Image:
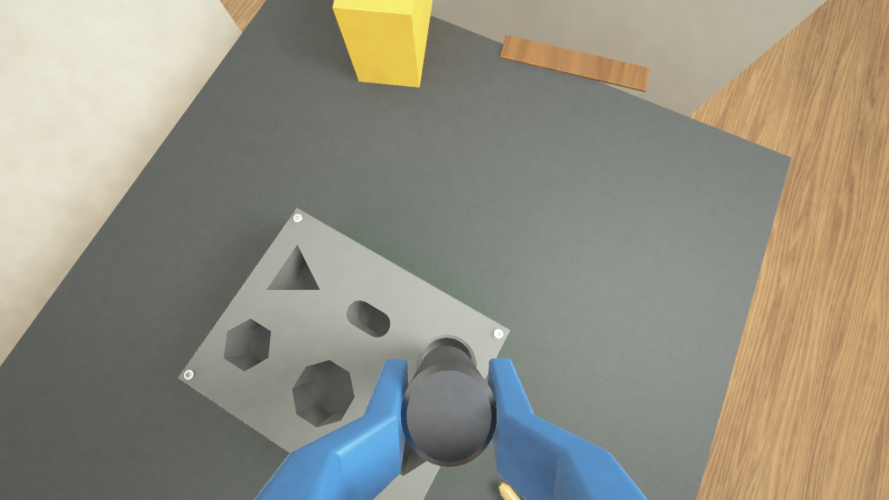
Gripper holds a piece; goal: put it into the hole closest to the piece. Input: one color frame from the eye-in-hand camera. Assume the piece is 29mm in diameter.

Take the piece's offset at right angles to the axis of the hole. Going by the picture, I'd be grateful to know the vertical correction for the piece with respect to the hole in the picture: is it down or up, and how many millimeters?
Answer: Up, 2 mm
